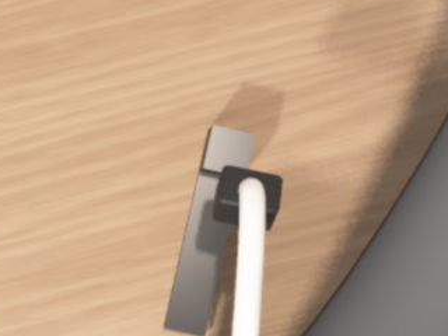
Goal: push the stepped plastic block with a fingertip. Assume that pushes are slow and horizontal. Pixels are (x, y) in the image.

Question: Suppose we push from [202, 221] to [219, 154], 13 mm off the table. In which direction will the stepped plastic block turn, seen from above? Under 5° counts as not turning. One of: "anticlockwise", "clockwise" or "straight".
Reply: straight
